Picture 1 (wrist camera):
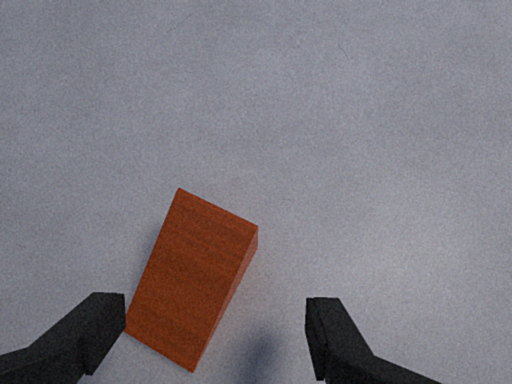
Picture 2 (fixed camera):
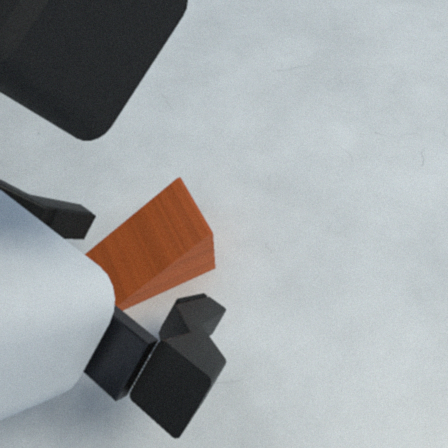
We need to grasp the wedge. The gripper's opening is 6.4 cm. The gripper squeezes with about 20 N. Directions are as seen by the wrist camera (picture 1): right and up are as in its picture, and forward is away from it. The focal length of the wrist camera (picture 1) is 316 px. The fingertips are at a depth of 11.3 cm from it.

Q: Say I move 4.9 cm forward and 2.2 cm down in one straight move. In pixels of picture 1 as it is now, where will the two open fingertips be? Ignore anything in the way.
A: (164, 318) and (289, 320)

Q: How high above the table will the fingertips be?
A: -1.6 cm

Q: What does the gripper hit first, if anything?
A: The wedge

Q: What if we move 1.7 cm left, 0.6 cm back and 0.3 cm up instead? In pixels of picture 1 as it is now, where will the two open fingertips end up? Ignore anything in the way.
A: (69, 306) and (257, 310)

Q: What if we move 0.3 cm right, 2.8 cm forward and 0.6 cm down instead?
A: (159, 300) and (302, 303)
